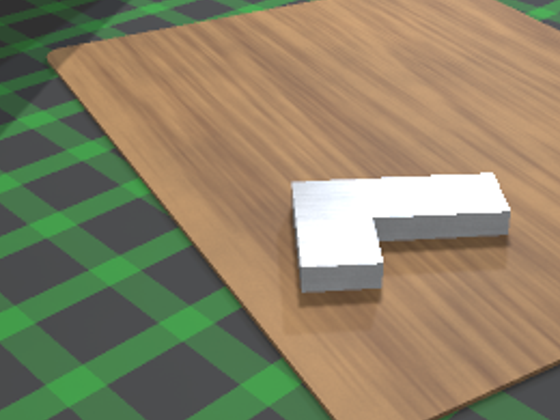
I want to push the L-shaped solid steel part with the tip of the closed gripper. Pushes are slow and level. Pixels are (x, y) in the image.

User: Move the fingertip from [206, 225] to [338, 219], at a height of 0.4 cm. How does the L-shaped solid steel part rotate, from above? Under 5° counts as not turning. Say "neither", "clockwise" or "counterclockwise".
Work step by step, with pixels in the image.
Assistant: In the image, it goes mostly right.
The center of mass is at [383, 219].
The push's line passes through the center of mass.
Pushing right, through the center of mass, slides it with almost no turn.
Answer: neither
